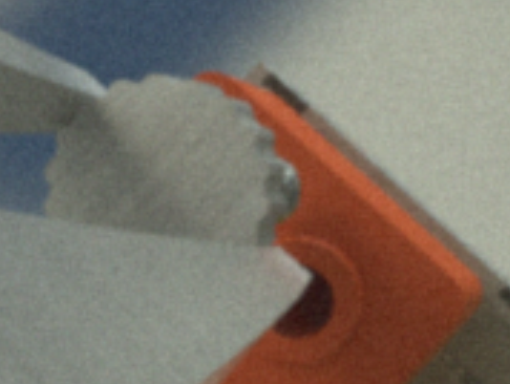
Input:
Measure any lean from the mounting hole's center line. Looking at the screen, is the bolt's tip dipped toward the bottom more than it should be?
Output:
No
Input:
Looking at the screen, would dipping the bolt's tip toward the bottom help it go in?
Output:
Yes
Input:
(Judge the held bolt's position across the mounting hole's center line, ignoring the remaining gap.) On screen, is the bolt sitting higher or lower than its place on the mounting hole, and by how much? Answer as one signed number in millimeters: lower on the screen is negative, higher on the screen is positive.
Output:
+18.6 mm
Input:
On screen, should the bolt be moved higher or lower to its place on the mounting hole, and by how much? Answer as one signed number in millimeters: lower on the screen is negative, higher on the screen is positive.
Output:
-18.6 mm
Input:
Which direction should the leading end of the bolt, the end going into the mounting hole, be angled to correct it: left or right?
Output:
left
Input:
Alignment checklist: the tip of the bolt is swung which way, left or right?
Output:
right
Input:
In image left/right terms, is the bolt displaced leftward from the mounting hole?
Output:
Yes
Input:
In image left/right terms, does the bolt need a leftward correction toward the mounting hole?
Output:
No
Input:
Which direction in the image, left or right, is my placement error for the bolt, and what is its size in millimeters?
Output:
Left, 1.7 mm
